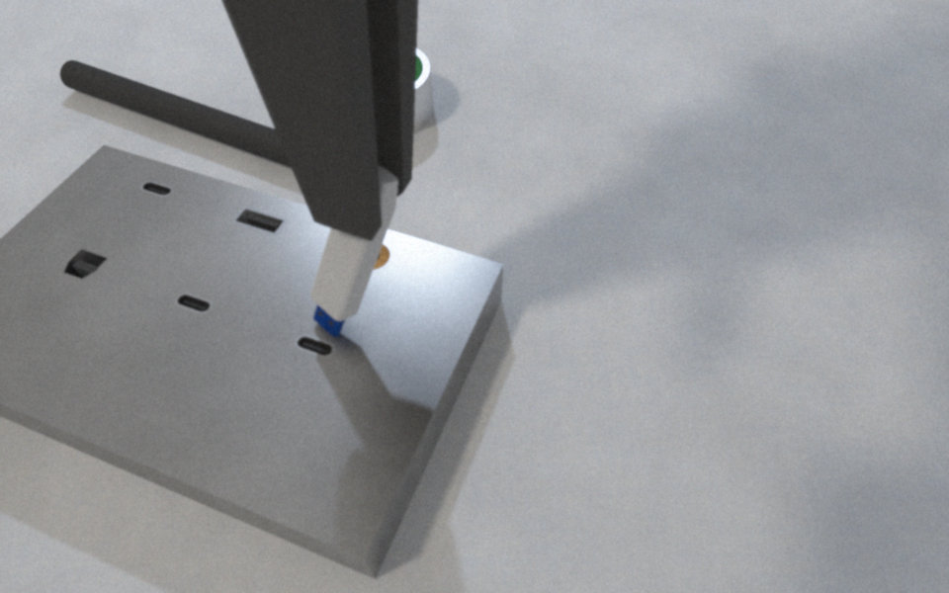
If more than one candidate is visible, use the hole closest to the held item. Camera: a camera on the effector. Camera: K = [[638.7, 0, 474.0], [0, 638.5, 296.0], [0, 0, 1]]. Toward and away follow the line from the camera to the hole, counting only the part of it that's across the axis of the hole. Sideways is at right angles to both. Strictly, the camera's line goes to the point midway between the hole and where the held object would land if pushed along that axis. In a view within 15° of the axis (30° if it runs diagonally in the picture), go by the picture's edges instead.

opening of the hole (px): (314, 346)
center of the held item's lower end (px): (326, 326)
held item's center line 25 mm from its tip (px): (354, 244)
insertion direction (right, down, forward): [0.01, 0.59, 0.81]
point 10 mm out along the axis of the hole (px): (305, 322)
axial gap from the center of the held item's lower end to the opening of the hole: 0.9 mm
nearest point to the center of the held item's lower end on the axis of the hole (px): (313, 343)
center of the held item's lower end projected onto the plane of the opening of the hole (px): (327, 328)

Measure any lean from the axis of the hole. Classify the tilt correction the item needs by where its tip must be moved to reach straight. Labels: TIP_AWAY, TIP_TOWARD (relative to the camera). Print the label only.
TIP_AWAY

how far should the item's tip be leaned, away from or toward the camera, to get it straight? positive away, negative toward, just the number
+6°

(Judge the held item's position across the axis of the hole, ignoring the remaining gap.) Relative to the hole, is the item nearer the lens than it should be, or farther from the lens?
Farther

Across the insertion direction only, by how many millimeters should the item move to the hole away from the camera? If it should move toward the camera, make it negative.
-3.5 mm

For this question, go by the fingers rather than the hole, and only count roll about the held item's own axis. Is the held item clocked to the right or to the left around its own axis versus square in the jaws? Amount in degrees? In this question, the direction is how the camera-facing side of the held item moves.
left, 22°

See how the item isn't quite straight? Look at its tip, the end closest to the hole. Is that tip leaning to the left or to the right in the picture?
Left

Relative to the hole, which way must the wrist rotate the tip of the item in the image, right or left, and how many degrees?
Right, 27 degrees

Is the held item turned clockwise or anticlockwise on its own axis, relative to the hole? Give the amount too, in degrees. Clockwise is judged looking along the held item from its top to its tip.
clockwise, 18°
